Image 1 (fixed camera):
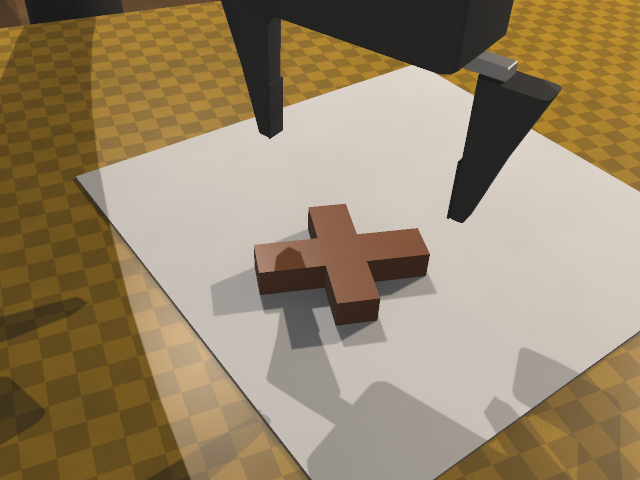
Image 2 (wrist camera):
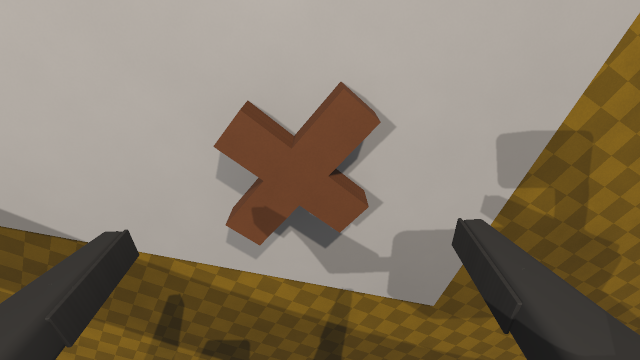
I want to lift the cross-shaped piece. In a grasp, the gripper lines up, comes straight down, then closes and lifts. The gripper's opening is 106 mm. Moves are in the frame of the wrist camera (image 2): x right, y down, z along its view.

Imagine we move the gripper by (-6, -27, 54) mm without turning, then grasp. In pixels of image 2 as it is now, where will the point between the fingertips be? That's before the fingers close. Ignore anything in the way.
(291, 163)

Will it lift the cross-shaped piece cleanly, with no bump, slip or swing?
Yes

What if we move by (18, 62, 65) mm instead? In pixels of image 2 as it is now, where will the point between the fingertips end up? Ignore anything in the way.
(336, 325)

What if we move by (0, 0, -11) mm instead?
(290, 244)
